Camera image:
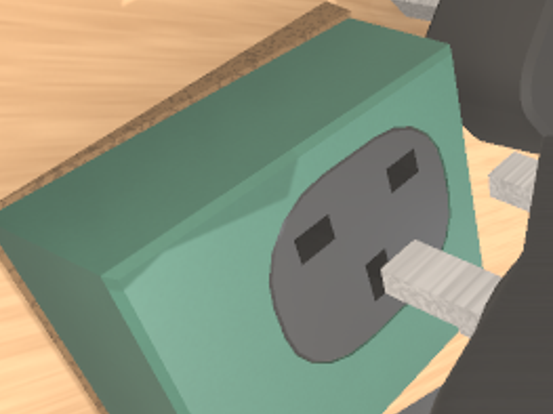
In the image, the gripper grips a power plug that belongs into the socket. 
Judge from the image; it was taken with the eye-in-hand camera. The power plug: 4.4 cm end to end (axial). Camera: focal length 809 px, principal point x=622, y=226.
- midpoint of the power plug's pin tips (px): x=458, y=267
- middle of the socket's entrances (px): x=372, y=244
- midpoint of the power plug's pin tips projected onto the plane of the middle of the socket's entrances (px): x=288, y=201
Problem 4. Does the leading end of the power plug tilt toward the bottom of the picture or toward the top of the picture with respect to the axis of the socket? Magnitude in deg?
up, 2°
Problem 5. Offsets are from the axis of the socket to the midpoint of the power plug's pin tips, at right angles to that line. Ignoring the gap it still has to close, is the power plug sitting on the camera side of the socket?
Yes
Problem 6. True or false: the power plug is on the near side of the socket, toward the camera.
True
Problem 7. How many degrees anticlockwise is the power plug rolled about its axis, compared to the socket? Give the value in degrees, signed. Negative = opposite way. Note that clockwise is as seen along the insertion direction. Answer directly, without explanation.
0
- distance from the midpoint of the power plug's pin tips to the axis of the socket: 23.3 mm
